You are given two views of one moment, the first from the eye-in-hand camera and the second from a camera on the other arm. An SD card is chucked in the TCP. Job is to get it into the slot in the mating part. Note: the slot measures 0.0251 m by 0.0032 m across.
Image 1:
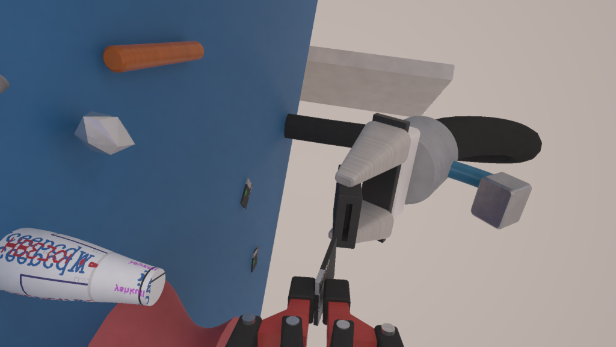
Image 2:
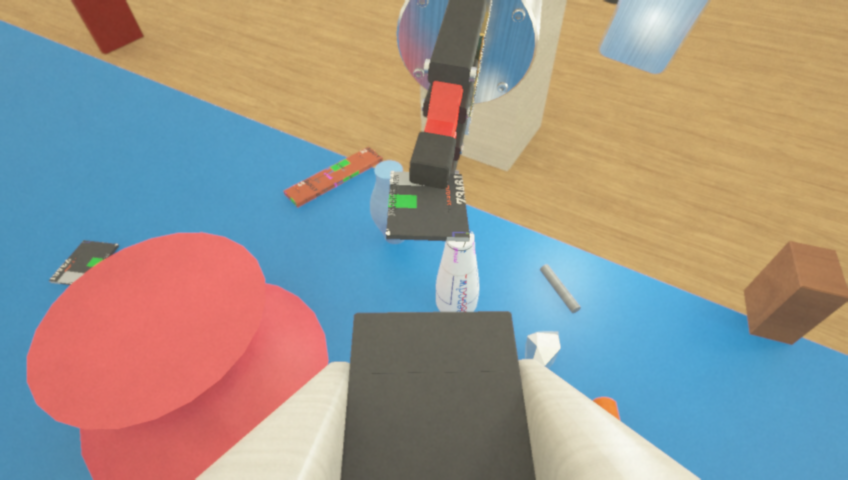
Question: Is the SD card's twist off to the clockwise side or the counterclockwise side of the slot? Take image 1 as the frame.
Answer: counterclockwise

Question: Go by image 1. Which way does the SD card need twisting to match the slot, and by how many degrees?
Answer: Clockwise, 3°

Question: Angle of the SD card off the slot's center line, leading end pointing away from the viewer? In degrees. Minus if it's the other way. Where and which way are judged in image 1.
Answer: 2

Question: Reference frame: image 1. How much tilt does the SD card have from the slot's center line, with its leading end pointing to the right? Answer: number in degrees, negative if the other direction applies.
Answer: 12

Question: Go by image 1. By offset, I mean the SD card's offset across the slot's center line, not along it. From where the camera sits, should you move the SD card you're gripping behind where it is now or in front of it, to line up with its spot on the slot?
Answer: Behind

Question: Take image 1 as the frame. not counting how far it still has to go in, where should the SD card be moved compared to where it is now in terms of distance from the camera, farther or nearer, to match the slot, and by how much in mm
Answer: farther, 0.7 mm
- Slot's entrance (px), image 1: (346, 223)
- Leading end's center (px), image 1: (333, 256)
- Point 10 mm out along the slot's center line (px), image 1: (347, 233)
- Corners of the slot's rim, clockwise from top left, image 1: (346, 203), (352, 204), (347, 241), (341, 241)
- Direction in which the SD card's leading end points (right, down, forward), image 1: [0.28, -0.41, 0.87]
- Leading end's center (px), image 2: (428, 238)
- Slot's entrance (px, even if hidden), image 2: (432, 323)
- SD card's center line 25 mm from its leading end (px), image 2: (426, 187)
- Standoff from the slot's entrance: 29.7 mm
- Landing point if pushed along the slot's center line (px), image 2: (430, 336)
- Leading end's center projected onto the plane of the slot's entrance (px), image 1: (334, 222)
